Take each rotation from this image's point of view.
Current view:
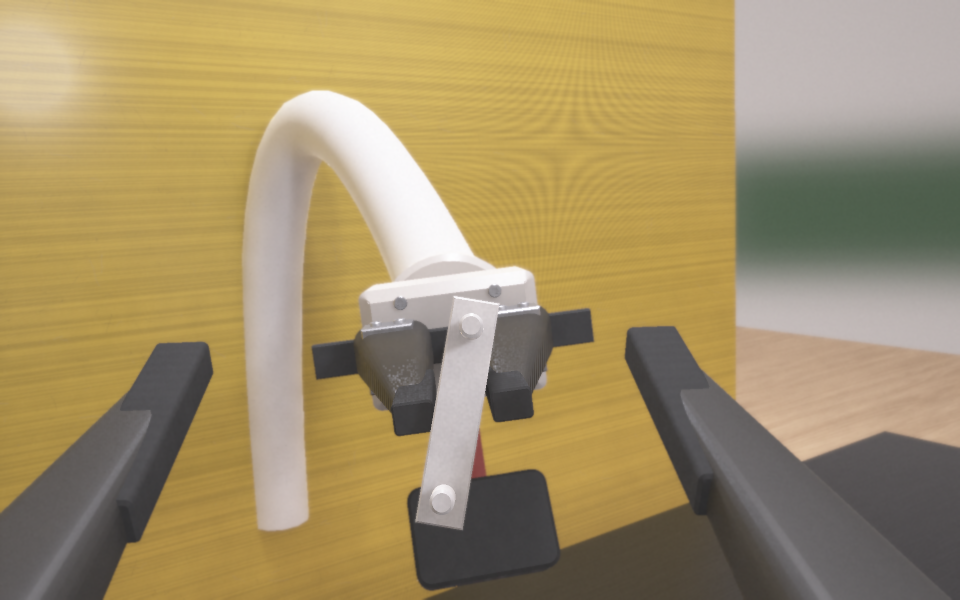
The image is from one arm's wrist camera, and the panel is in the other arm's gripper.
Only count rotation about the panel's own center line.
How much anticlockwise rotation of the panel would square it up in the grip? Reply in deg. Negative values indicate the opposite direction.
17
